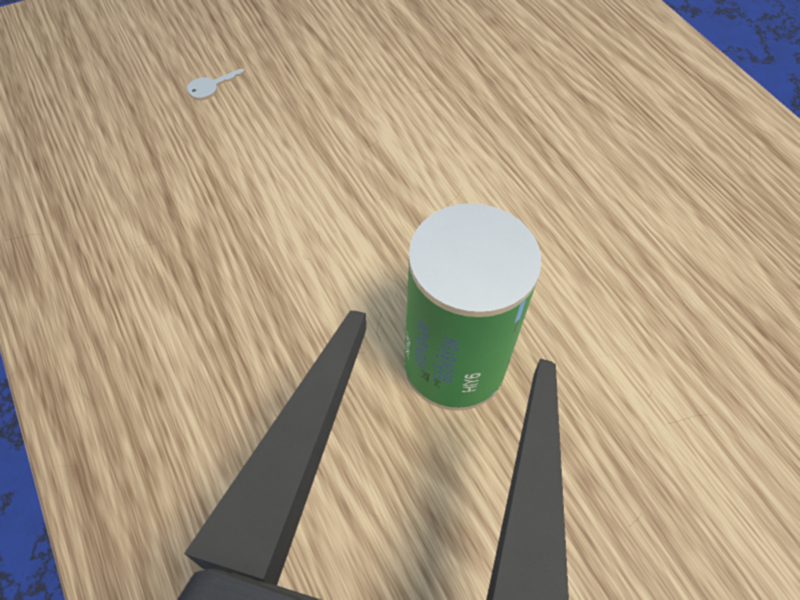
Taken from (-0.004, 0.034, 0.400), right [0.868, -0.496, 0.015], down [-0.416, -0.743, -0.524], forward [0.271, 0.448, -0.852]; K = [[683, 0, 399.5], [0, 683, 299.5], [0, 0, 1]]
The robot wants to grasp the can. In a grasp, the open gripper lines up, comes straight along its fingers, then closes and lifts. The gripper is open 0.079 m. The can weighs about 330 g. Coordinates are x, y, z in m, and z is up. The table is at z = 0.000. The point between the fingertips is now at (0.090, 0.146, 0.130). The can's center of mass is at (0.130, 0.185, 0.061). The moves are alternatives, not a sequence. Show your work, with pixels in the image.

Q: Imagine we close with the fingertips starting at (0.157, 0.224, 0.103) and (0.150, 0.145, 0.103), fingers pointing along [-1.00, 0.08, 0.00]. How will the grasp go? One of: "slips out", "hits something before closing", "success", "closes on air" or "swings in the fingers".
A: Open fingertips: (473, 206) and (548, 317)
Their height above the table: 0.103 m
Way in: clear.
The fingers overlap it by 0.010 m from their tips.
They meet a corner or a slope.
That's too steep for friction to hold.
Answer: slips out

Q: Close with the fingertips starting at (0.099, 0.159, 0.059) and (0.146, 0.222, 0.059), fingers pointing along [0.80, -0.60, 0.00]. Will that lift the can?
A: Open fingertips: (440, 377) and (452, 260)
Their height above the table: 0.059 m
Way in: clear.
The fingers overlap it by 0.024 m from their tips.
Width at the pads: 0.062 m
Once gripped, the pads press on it about 15° from head-on.
Weight: about 330 g
Center of mass: (463, 316)
The pads can hold that.
Answer: Yes.

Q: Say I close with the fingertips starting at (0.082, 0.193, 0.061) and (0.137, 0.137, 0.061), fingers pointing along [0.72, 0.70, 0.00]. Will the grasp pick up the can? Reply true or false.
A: Open fingertips: (383, 342) and (521, 378)
Their height above the table: 0.061 m
Way in: clear.
The fingers overlap it by 0.004 m from their tips.
They only catch its edge, so the first finger pushes it aside.
Answer: false

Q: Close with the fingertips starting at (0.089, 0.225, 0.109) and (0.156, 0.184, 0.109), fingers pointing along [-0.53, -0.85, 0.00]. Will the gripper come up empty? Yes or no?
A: Open fingertips: (366, 245) and (516, 251)
Their height above the table: 0.109 m
Way in: a finger hits the can at (517, 228).
Answer: Yes

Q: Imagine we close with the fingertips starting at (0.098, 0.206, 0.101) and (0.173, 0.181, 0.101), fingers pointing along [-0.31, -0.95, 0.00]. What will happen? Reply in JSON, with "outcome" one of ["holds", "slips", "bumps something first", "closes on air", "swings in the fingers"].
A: Open fingertips: (398, 274) and (542, 251)
Their height above the table: 0.101 m
Way in: clear.
The fingers overlap it by 0.024 m from their tips.
Width at the pads: 0.062 m
Once gripped, the pads press on it about 15° from head-on.
Weight: about 330 g
Center of mass: (463, 316)
The pads can hold that.
Answer: {"outcome": "holds"}

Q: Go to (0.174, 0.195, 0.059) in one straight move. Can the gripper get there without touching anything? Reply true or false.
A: Path of the gripper's tip: (450, 342) to (516, 275)
Height above the table: 0.130 m to 0.059 m
After 0.052 m, a finger hits the can at (409, 283).
Answer: false
